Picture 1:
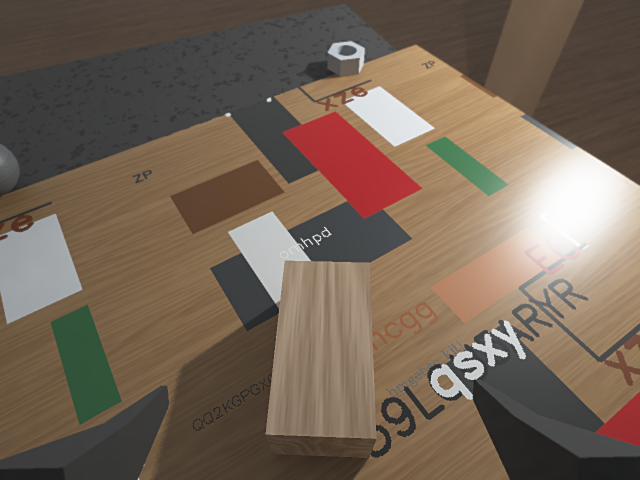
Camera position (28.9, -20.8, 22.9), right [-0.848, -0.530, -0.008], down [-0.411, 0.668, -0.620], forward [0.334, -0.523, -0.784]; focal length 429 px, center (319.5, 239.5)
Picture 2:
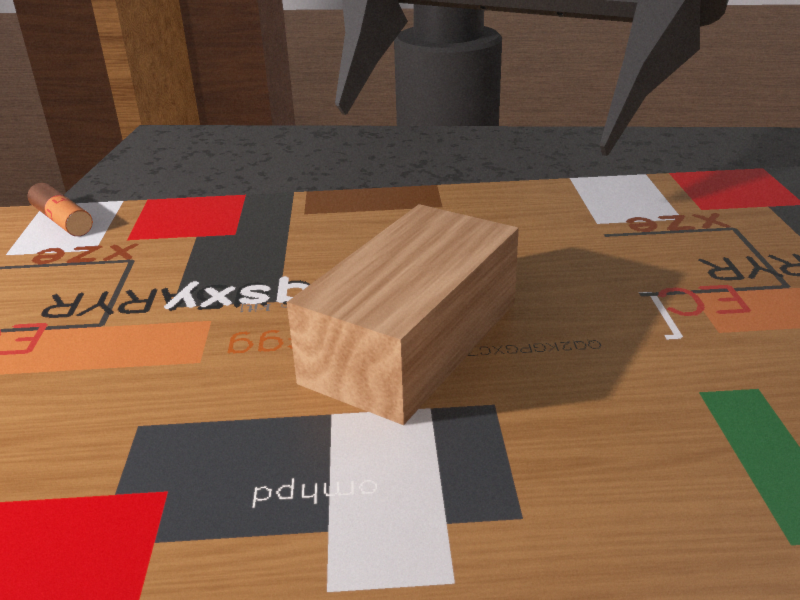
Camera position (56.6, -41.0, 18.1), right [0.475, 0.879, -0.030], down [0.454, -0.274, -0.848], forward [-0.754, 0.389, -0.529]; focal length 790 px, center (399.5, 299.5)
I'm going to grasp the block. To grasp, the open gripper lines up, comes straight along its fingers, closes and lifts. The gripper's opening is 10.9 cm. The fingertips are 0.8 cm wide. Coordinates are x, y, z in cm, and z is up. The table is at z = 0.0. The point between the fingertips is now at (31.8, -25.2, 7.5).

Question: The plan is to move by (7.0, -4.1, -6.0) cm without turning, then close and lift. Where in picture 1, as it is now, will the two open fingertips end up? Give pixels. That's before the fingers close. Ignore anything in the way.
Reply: (160, 302) and (351, 299)

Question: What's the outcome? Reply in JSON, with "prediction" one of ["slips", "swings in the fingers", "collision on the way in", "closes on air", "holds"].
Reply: {"prediction": "collision on the way in"}
